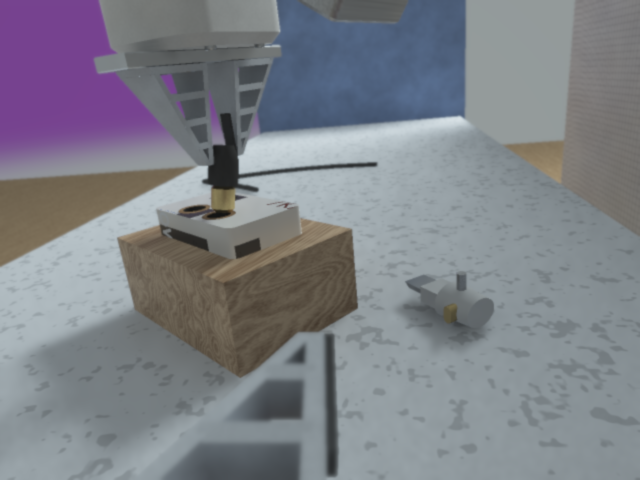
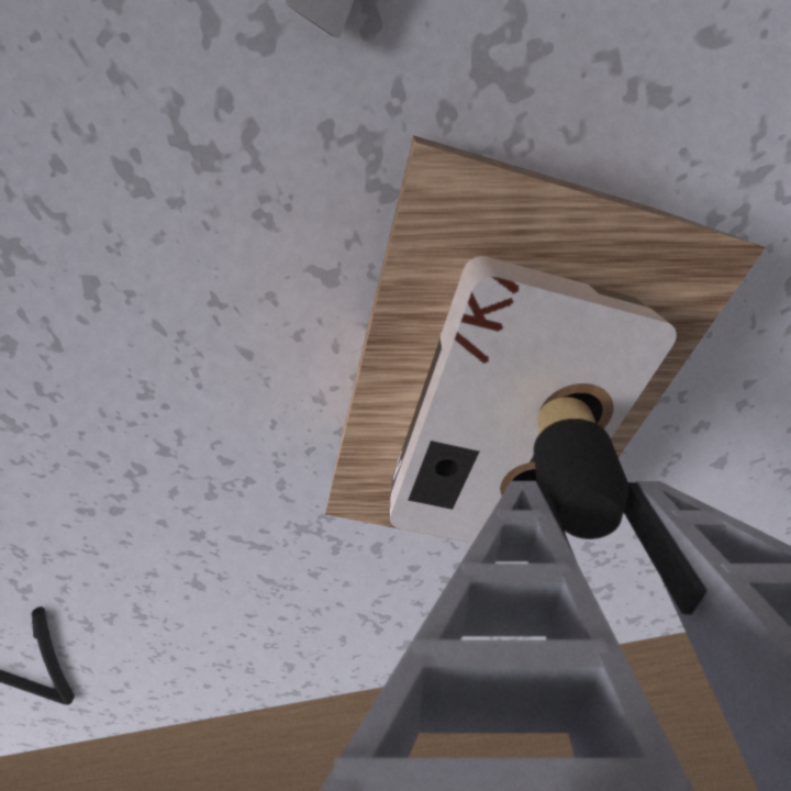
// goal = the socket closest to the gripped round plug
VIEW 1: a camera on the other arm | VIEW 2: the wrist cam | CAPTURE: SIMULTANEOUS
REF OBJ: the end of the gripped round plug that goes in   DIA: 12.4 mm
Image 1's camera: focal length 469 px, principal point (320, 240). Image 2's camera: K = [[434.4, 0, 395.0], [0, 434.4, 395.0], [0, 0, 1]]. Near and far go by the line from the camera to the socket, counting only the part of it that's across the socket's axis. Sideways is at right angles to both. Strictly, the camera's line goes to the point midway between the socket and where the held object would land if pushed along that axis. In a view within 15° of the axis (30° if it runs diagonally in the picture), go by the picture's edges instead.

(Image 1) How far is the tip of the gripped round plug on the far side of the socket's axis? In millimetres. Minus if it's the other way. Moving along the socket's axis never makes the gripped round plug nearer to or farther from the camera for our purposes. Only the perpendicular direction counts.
+2.2

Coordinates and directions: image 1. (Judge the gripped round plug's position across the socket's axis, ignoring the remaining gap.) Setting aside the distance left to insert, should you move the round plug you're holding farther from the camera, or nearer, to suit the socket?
Nearer

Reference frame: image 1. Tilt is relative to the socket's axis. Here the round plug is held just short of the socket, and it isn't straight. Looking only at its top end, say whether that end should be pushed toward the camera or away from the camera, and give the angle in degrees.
Toward the camera, 5°

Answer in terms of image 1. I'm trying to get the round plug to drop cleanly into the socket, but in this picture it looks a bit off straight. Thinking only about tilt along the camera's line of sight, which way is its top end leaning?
Away from the camera

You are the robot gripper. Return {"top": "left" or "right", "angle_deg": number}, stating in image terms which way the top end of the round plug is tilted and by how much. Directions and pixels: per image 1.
{"top": "right", "angle_deg": 10}

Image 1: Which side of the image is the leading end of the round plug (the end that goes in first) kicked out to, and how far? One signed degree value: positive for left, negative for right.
10°
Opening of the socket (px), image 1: (218, 214)
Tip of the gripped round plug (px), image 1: (222, 211)
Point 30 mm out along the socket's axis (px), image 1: (209, 157)
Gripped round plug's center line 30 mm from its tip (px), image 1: (223, 153)
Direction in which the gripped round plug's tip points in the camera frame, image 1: [-0.06, 0.97, 0.22]
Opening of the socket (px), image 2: (575, 414)
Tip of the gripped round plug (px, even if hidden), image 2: (563, 416)
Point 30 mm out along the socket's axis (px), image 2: (628, 508)
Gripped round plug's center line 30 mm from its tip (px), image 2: (585, 501)
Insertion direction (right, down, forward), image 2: [0.02, -0.54, 0.84]
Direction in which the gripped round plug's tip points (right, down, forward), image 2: [0.20, -0.47, 0.86]
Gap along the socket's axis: 1.0 mm
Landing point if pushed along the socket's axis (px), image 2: (562, 414)
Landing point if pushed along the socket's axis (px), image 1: (223, 213)

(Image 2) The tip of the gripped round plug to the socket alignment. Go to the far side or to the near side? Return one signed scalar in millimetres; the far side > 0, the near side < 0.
+1.9

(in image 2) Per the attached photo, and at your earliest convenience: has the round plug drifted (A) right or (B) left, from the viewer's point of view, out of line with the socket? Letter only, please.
B

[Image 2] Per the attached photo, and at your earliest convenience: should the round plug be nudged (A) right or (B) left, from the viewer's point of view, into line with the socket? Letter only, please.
A
